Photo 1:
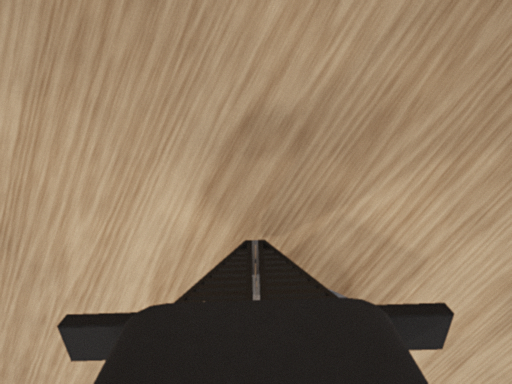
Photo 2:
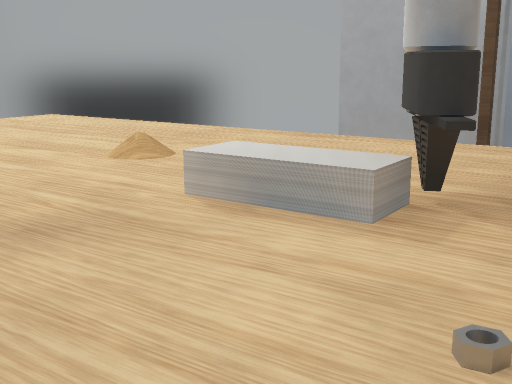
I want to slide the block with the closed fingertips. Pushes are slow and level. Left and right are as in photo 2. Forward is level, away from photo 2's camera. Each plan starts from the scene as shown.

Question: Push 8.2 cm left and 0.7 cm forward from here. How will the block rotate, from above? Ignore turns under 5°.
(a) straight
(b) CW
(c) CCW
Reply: b

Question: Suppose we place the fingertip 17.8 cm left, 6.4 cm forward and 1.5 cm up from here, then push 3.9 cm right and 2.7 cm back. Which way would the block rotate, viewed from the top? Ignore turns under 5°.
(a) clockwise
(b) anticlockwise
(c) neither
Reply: c

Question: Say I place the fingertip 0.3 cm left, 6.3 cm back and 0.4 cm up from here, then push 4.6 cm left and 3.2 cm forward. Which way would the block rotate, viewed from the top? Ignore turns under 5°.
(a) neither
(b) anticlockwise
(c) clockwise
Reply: a

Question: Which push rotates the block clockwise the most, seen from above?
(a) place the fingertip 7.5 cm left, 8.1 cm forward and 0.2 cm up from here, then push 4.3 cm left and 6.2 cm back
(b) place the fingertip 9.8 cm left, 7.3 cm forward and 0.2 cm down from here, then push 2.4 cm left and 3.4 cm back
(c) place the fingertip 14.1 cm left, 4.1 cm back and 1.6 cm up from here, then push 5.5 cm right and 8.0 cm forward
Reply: (c)

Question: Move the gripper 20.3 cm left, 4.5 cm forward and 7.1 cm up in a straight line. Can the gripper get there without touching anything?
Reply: No.

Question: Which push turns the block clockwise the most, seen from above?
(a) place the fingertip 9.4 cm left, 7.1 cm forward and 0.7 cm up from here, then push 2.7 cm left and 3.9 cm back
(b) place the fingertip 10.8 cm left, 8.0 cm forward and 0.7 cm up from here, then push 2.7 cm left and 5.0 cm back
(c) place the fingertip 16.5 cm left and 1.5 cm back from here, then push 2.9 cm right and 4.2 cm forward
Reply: (c)

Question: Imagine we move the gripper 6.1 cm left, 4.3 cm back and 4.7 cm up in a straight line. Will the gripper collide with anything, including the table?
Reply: Yes.

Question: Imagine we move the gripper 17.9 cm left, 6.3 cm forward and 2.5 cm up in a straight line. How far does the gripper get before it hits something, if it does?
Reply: About 0.9 cm
